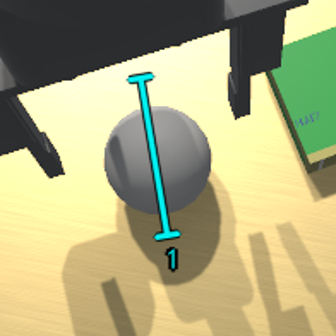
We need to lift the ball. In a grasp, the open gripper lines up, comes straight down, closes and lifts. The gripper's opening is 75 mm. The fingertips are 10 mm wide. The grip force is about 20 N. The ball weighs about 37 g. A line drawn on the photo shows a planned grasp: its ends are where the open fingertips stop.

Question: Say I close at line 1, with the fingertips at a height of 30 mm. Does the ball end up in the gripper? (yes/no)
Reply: yes
